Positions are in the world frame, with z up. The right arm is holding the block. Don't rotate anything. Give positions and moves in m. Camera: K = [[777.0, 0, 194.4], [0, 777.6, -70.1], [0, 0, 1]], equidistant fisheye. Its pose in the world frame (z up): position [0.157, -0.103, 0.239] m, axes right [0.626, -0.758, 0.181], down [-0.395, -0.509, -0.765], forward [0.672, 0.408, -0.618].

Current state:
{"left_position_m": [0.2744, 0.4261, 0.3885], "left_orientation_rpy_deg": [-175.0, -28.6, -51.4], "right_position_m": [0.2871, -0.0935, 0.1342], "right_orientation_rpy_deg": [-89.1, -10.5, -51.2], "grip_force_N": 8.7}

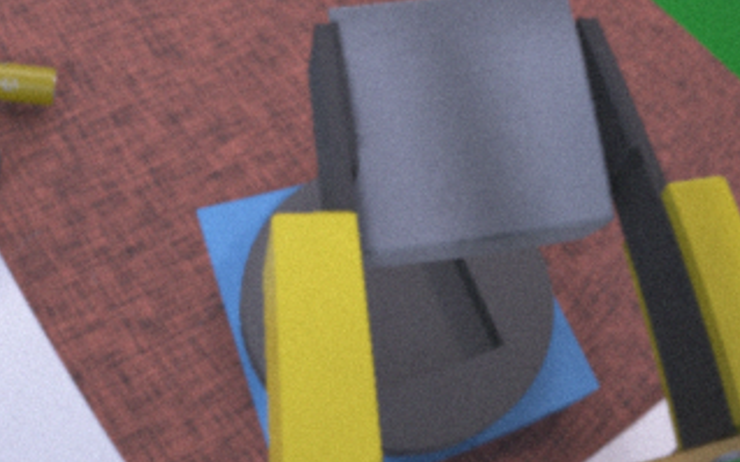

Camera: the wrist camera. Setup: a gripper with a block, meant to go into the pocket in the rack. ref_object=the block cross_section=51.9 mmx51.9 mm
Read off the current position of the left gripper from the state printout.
[0.2744, 0.4261, 0.3885]
